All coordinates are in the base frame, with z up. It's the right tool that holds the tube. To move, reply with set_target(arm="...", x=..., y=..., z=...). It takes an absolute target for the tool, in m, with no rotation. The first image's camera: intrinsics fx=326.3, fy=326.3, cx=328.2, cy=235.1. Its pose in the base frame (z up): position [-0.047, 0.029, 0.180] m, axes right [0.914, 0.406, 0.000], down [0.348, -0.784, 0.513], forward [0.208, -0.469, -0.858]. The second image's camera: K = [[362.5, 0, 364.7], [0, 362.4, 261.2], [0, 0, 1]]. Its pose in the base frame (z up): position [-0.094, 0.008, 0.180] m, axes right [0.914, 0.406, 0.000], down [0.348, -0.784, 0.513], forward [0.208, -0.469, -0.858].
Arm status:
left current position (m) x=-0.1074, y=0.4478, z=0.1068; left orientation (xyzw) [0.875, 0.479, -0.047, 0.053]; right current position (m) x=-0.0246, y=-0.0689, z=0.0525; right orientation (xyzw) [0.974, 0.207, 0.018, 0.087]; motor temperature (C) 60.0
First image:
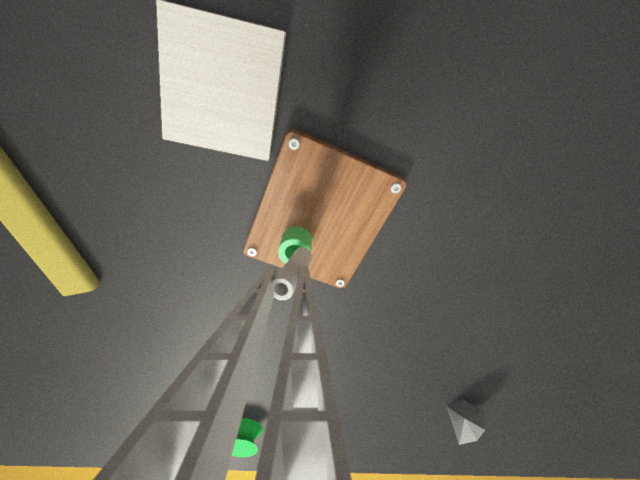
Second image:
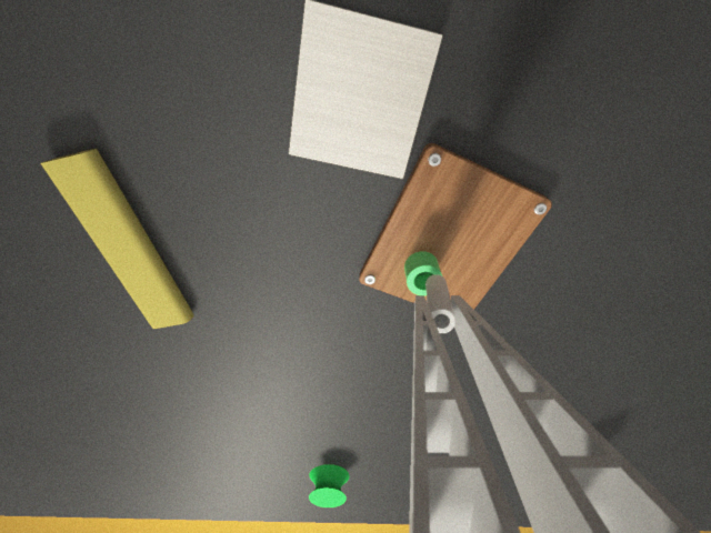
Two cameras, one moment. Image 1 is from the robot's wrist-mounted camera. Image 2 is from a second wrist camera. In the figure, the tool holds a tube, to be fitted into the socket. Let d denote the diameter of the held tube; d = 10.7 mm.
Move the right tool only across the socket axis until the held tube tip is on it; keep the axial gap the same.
set_target(arm="right", x=-0.0291, y=-0.0716, z=0.0525)
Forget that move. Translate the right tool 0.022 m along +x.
set_target(arm="right", x=-0.0026, y=-0.0689, z=0.0525)
